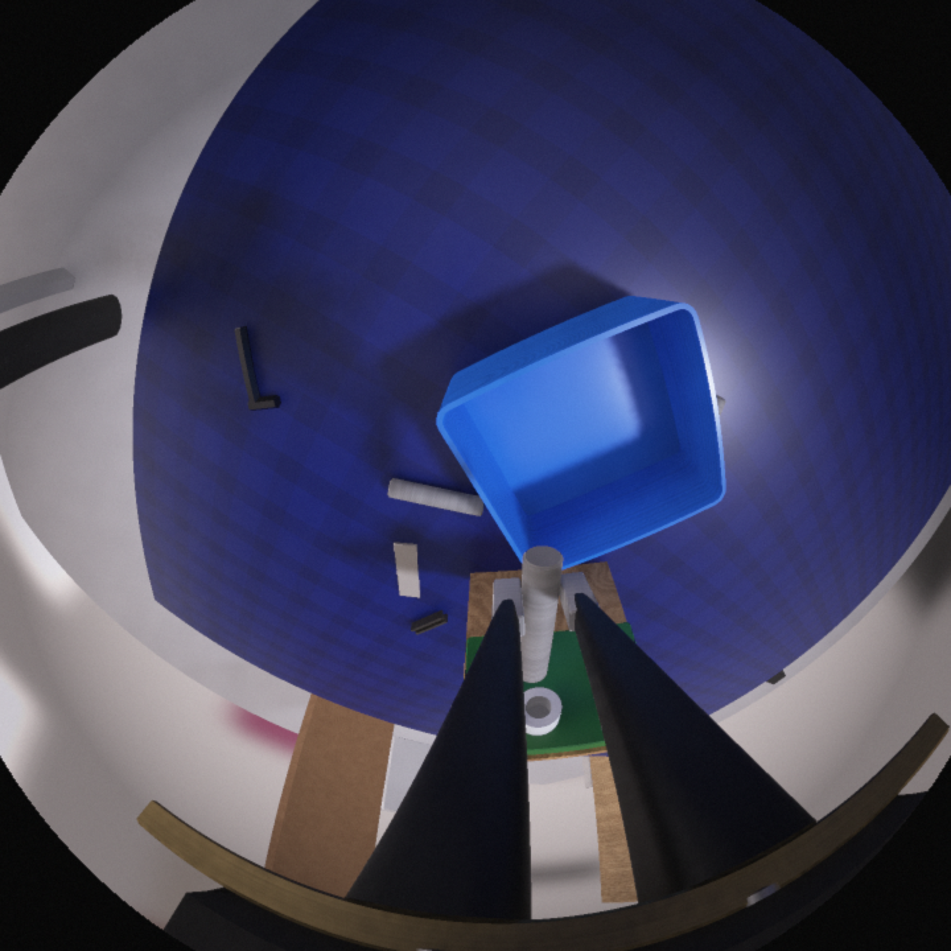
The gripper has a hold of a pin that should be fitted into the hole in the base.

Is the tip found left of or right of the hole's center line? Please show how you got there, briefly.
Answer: Tip at x=531, y=671, hole at x=538, y=707
Gap along the axis ≈ 37.8 mm
Pushed straight in, it lands at x=530, y=702
Its miss has a component of 8.4 px left
Scale that way ≈ 1.97 px/mm
Offset = 8.4 / 1.97 = 4.3 mm
Answer: left
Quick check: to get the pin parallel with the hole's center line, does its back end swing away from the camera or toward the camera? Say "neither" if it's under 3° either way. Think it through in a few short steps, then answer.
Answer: Tip at x=531, y=671
50 mm back along its center line: x=540, y=586
If it were straight, that would be at x=533, y=602
The difference has a component of 17.8 px away from the camera
At about 2.36 px/mm, that's 17.8 / 2.36 = 7.5 mm
Its back end leans asin(7.5 / 50) = 9° that way, so its tip points toward the camera
Answer: toward
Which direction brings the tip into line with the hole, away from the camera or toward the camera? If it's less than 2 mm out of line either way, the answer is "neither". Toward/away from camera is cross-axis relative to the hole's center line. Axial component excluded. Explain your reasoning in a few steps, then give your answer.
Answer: Tip at x=531, y=671, hole at x=538, y=707
Gap along the axis ≈ 37.8 mm
Pushed straight in, it lands at x=530, y=702
Its miss has a component of 4.6 px away from the camera
Scale that way ≈ 1.72 px/mm
Offset = 4.6 / 1.72 = 2.7 mm
Answer: toward
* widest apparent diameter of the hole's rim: 26 px
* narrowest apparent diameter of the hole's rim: 23 px
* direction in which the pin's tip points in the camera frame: [0.04, 0.92, 0.38]
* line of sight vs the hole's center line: 20°
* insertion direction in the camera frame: [0.11, 0.85, 0.51]
